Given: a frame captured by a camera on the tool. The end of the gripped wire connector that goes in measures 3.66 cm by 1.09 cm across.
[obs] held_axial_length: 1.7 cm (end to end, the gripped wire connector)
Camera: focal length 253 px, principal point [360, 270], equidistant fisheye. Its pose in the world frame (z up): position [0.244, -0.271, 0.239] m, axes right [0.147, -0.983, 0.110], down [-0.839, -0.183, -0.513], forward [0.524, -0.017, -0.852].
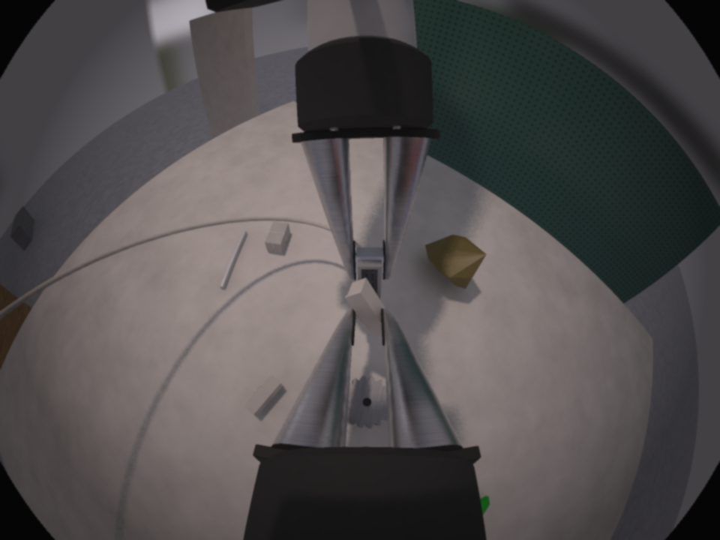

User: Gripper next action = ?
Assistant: Tilt the gripped wire connector's back end 11° right, pivoting on its leading end. Turn it 29° clockwise, as seen from its back end. Shift the gripped wire connector 1.8 mm left and 4.7 mm toward the camera. Then slide it straight in.

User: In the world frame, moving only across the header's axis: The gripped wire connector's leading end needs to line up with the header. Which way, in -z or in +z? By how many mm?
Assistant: +z, 4.0 mm

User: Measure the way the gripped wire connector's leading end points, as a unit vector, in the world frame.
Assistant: [0.92, -0.12, -0.38]

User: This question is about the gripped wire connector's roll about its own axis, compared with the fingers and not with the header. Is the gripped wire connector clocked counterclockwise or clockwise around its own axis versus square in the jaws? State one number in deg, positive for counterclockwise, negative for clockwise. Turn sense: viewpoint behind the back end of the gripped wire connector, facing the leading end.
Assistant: 29

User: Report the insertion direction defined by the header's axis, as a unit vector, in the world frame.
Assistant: [0.91, 0.06, -0.42]

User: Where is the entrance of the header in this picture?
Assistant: [369, 291]

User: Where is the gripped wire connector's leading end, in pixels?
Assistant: [372, 299]

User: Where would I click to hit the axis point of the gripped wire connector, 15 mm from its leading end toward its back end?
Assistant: [368, 314]

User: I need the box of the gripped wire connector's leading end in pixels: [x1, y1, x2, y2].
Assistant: [352, 277, 390, 319]

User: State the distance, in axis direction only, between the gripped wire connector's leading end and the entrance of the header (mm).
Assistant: 3.8 mm

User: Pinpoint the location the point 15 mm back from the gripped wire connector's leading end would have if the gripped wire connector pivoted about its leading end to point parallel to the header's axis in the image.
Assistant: [372, 314]

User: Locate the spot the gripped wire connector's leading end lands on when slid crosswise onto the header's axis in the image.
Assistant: [369, 294]

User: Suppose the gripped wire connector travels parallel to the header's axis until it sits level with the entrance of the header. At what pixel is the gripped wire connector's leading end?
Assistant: [372, 296]

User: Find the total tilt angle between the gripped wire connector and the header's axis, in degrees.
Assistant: 11°
